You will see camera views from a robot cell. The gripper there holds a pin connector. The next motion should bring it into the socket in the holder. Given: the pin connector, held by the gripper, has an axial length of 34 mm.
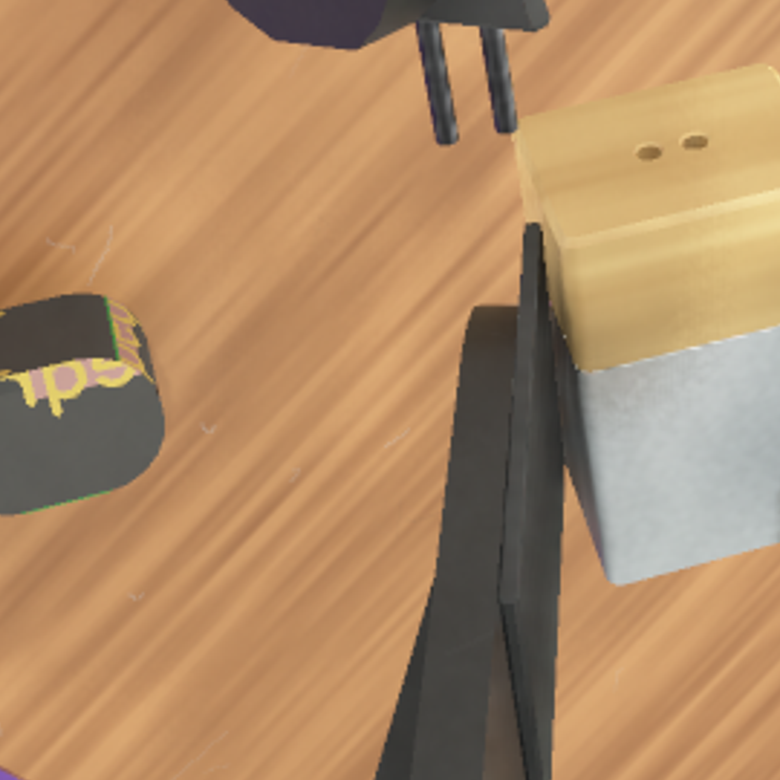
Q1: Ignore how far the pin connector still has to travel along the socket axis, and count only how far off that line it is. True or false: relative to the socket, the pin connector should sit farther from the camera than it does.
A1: True
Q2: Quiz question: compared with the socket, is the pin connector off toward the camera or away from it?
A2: Toward it
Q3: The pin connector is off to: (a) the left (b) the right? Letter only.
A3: a
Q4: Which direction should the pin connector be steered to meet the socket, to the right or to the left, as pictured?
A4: It should be steered to the right.
